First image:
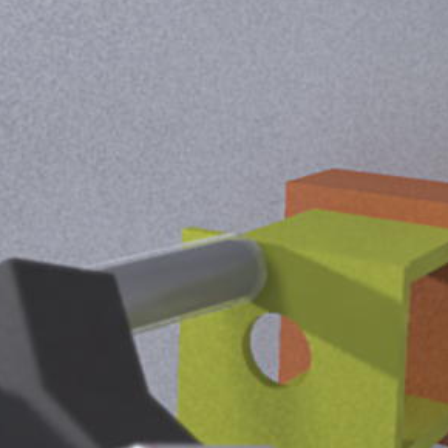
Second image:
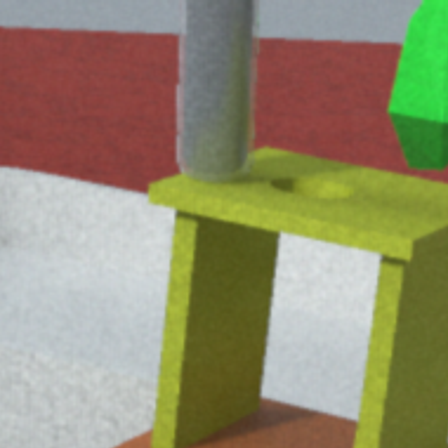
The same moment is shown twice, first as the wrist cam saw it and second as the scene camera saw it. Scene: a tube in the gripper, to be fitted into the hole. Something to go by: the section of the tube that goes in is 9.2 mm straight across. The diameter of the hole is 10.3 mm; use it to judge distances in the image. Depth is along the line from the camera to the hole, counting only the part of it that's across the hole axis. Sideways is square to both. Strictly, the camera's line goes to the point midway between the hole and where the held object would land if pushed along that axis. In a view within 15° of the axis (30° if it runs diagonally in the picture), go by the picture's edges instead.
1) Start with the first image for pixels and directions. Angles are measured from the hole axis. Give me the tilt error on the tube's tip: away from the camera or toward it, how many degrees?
Toward the camera, 10°

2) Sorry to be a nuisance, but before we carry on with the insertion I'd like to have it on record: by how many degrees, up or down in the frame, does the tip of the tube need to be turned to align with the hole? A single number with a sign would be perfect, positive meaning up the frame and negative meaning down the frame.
+5°

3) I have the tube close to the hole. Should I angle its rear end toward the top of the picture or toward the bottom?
Bottom
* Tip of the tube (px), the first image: [242, 266]
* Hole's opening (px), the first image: [276, 351]
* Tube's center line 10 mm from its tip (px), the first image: [189, 280]
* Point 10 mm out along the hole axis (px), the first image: [237, 372]
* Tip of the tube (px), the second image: [214, 168]
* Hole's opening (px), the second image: [311, 187]
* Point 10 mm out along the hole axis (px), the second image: [322, 104]
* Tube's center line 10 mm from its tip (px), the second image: [217, 88]
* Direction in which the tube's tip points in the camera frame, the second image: [-0.02, 0.82, 0.58]
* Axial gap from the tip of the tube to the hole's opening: 1.0 mm
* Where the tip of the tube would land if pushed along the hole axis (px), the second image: [213, 176]
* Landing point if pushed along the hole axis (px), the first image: [245, 265]

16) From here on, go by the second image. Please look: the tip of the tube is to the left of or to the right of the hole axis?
Left

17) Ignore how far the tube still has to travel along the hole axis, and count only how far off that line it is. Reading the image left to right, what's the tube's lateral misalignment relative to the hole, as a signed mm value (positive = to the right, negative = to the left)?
-12.0 mm
